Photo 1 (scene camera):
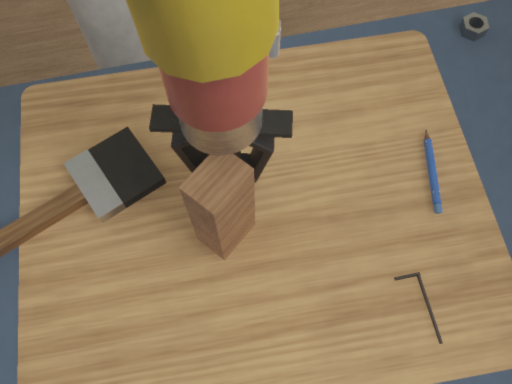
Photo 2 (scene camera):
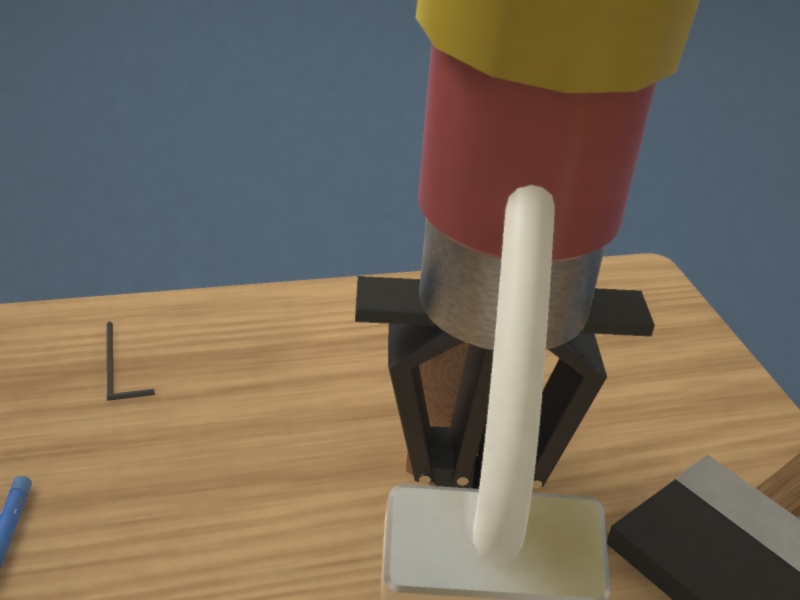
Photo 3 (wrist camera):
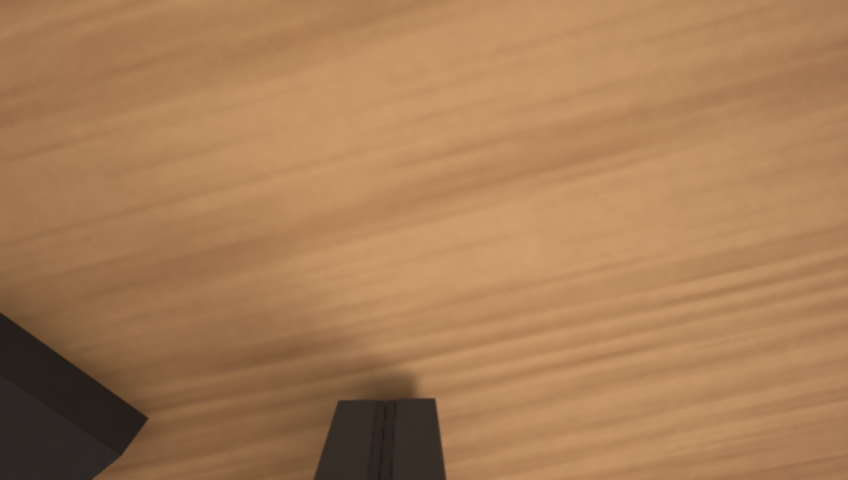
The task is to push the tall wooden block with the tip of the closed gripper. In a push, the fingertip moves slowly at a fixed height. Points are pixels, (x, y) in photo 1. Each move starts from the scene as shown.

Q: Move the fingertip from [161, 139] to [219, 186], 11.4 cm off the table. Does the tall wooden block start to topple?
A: Yes

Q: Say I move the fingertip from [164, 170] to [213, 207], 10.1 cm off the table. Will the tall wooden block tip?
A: Yes.
